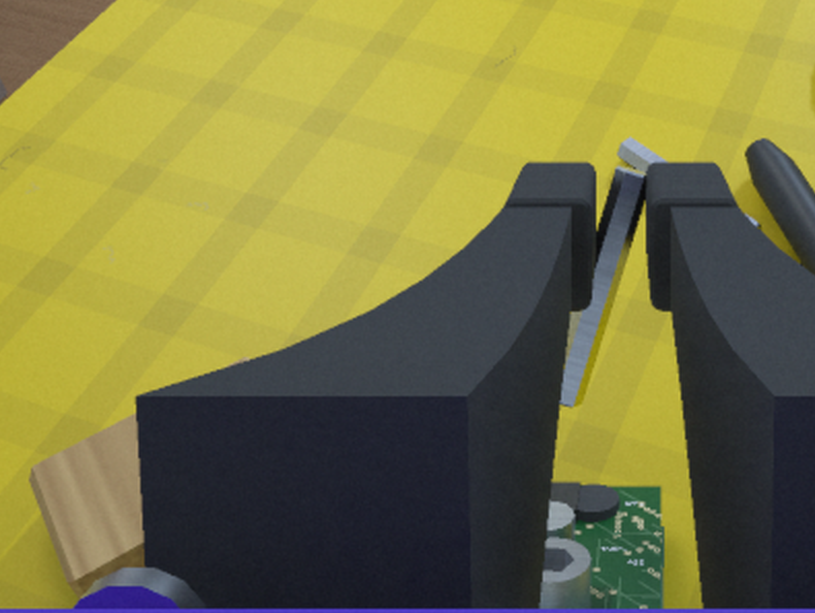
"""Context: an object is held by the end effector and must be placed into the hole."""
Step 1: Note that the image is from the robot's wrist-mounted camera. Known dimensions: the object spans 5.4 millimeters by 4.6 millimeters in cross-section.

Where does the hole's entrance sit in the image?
(552, 559)
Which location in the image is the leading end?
(563, 401)
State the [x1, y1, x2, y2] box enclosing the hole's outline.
[530, 548, 573, 571]
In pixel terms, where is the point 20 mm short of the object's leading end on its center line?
(604, 268)
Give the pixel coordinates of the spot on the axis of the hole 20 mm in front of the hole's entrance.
(549, 413)
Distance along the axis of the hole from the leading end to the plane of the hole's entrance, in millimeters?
11 mm
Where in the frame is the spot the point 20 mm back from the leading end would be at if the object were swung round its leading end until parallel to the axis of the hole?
(561, 268)
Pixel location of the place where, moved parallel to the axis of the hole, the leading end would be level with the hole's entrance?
(564, 468)
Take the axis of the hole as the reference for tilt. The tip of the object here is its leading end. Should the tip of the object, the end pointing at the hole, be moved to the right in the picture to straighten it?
Yes
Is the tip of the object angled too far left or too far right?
Too far left
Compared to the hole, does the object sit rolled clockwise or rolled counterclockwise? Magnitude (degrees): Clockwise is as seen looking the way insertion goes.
counterclockwise, 2°
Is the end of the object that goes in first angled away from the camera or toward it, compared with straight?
toward
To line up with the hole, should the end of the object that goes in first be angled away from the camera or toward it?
away
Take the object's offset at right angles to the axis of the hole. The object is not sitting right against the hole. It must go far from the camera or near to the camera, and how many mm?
Near to the camera, by 23 mm.
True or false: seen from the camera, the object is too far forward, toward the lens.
False
